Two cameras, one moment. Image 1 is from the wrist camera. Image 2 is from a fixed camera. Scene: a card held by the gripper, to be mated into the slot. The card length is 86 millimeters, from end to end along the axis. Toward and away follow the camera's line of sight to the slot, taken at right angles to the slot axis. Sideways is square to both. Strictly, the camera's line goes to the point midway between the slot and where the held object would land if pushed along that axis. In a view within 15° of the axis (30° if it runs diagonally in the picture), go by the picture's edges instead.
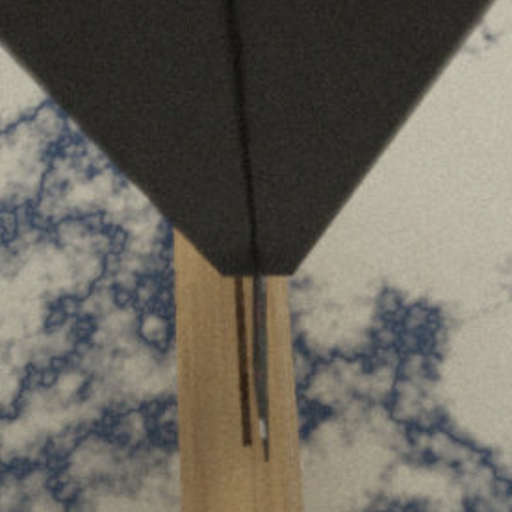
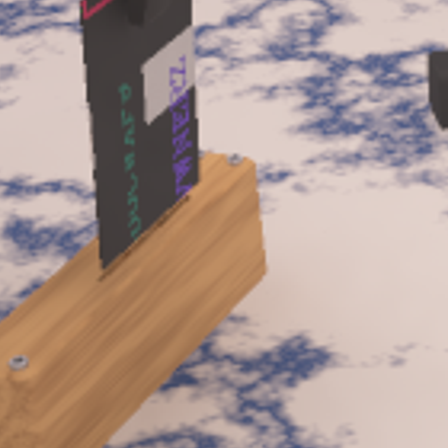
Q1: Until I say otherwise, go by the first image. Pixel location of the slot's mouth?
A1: (241, 331)

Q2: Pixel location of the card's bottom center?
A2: (265, 342)

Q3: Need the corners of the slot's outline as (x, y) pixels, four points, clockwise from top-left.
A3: (231, 227), (239, 227), (252, 445), (242, 446)

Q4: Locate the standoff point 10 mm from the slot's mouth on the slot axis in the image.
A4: (234, 318)

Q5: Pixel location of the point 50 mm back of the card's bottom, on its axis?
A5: (260, 276)

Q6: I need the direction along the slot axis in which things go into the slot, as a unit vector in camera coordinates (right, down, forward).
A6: [0.15, 0.41, 0.90]

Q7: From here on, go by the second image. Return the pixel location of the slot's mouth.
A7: (145, 236)

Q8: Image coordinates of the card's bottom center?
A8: (152, 224)

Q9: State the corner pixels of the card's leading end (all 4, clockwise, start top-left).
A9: (103, 268), (195, 182), (198, 183), (106, 269)

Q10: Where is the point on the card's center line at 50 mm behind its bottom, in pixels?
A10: (142, 75)

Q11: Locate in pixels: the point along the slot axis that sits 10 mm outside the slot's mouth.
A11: (141, 207)

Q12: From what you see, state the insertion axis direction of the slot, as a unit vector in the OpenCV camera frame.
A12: [0.07, 0.88, 0.46]

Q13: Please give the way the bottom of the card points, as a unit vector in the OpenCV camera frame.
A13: [-0.01, 0.84, 0.55]

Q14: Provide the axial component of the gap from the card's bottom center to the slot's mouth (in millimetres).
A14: 8.2 mm

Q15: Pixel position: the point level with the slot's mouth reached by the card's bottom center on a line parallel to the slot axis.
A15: (155, 249)

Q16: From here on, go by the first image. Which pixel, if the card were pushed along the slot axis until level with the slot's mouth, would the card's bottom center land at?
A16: (270, 352)

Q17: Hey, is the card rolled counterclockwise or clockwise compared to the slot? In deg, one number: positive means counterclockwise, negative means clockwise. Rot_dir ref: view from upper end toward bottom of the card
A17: -3.1

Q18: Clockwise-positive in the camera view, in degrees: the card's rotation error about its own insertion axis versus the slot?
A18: 3.1°

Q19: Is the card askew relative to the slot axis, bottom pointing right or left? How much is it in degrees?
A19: left, 4.5 degrees

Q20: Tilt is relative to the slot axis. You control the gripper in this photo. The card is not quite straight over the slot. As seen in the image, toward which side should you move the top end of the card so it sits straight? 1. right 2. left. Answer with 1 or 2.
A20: 2

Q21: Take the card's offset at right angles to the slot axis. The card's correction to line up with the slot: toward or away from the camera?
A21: Away

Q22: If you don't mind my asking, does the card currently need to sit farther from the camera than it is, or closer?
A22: farther

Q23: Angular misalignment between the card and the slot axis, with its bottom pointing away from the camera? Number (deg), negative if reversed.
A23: 5.4
